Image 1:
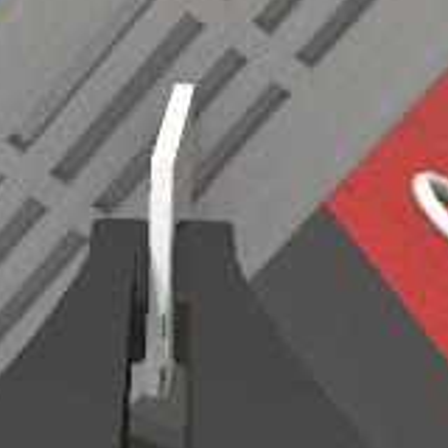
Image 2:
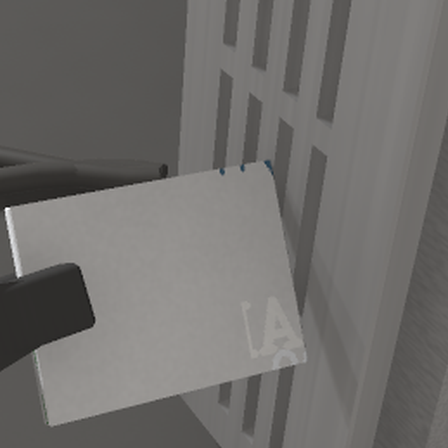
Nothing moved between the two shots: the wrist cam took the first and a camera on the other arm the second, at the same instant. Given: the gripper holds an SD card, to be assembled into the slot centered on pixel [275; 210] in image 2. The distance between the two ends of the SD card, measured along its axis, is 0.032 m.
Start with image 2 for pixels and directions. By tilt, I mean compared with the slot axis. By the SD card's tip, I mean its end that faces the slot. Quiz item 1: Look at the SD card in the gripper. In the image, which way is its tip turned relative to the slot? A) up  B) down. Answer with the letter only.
B

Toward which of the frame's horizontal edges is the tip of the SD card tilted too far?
Toward the bottom edge

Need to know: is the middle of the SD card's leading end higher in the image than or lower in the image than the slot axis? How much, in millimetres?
lower, 6.0 mm

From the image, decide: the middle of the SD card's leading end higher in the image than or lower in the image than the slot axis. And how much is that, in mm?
lower, 6.0 mm

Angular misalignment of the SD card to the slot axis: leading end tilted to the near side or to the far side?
near side

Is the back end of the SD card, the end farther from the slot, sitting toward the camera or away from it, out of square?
Away from it

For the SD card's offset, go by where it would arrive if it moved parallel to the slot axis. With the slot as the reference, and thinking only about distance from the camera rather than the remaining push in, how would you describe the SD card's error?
Closer to the camera than the target

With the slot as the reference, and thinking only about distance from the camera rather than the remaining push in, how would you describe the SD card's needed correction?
Further from the camera

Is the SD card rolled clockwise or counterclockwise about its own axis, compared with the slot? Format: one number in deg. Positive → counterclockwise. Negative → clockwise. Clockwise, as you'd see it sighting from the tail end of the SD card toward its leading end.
38

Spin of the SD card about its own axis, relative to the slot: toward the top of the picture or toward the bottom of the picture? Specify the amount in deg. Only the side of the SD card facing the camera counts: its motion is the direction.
up, 38°
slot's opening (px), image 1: (168, 134)
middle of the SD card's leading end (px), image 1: (181, 188)
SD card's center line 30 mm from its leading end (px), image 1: (160, 275)
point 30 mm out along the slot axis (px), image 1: (166, 245)
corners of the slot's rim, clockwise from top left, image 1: (230, 45), (249, 60), (109, 219), (91, 205)
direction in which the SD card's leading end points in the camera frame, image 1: [0.11, -0.34, 0.94]
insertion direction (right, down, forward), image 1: [0.04, -0.44, 0.90]
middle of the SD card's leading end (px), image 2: (286, 260)
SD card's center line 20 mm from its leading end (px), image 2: (128, 294)
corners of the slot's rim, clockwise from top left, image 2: (279, 117), (293, 128), (272, 294), (259, 281)
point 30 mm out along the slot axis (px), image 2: (49, 286)
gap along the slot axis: 1.5 mm
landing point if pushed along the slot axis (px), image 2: (296, 256)
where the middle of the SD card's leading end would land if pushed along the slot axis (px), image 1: (181, 183)

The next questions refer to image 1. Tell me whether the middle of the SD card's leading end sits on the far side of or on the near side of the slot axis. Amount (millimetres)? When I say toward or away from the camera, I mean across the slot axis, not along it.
far side, 5.9 mm

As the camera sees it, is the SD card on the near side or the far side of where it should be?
the far side
